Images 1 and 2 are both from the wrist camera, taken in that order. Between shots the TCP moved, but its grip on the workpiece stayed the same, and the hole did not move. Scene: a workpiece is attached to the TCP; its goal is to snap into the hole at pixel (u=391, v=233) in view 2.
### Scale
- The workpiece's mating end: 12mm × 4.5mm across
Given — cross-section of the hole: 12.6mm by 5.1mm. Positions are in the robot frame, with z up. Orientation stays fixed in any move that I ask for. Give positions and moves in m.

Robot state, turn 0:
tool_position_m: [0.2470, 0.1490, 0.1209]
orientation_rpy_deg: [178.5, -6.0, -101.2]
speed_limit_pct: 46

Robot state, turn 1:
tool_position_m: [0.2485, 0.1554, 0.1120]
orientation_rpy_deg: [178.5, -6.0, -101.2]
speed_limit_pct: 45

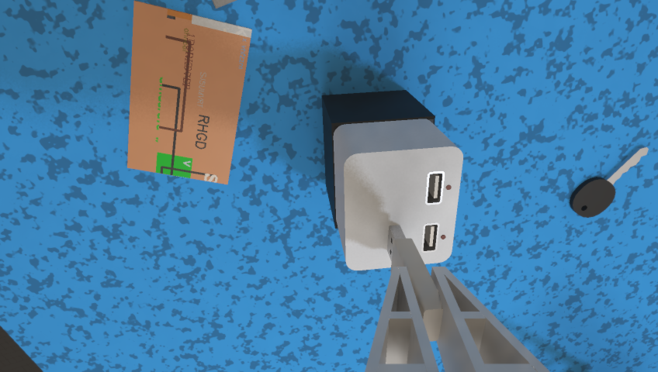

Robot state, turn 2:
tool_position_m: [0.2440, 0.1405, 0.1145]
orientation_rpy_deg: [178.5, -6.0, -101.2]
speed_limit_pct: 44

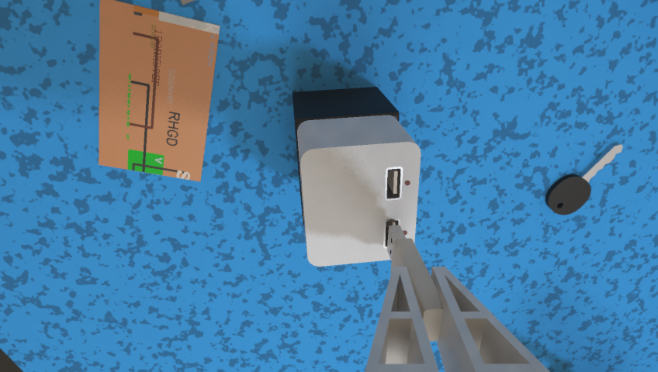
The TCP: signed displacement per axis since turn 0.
[-0.0030, -0.0085, -0.0064]

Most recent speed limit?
44%

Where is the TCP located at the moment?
[0.2440, 0.1405, 0.1145]
